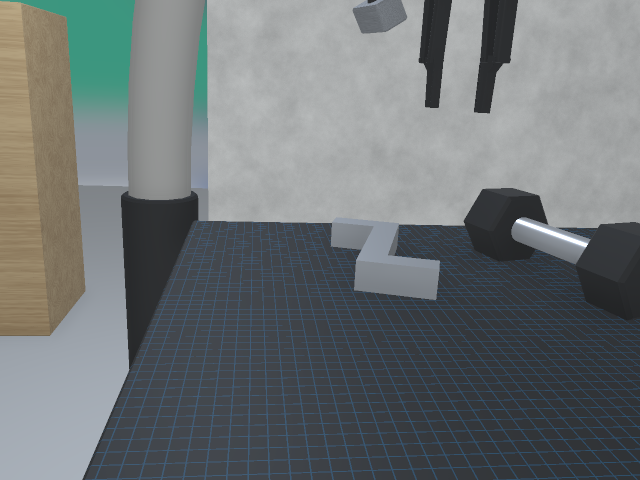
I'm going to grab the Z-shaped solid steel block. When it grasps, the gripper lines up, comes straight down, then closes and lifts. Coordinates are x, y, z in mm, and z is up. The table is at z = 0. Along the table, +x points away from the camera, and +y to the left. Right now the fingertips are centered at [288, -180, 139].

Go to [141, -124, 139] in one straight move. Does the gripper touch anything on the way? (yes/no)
no
